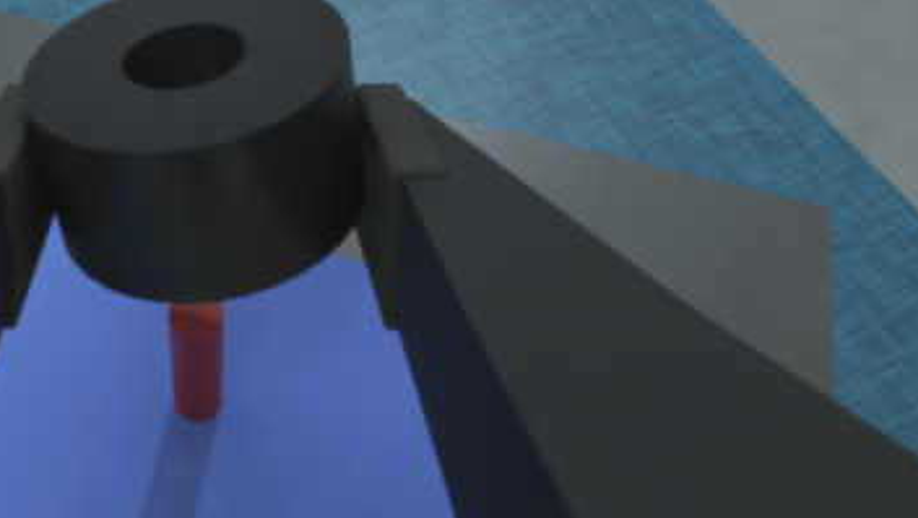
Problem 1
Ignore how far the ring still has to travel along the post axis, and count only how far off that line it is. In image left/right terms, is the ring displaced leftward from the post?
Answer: No
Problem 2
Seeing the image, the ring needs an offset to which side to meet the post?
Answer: The left
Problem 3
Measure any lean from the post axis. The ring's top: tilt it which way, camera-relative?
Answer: Toward the camera.
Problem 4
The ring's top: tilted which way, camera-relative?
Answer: Away from the camera.
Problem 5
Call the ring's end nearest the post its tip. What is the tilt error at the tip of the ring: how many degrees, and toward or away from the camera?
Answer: 19° toward the camera
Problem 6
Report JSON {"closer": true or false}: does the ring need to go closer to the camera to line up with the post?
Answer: {"closer": true}
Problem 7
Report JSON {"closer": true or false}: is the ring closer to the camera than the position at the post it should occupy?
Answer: {"closer": false}
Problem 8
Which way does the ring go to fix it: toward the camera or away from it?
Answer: Toward the camera, 1.8 mm.
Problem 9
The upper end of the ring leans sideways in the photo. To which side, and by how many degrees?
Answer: Left, 8°
